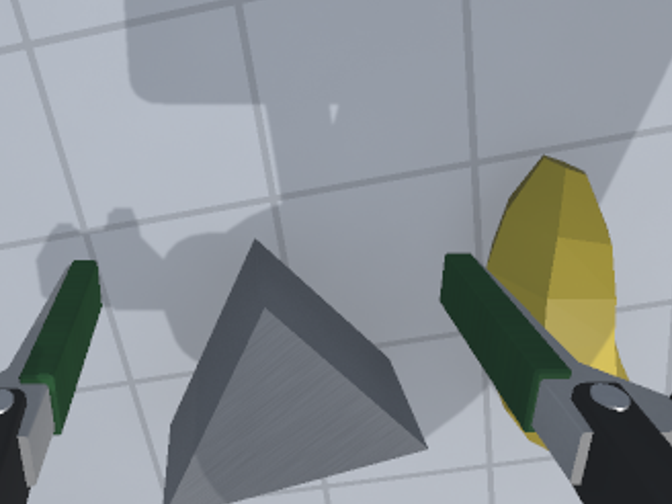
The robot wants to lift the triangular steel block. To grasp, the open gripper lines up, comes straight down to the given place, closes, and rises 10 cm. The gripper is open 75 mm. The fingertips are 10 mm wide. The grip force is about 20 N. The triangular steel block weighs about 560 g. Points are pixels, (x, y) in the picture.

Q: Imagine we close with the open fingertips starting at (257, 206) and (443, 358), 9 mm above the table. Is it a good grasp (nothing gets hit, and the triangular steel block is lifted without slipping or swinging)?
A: No
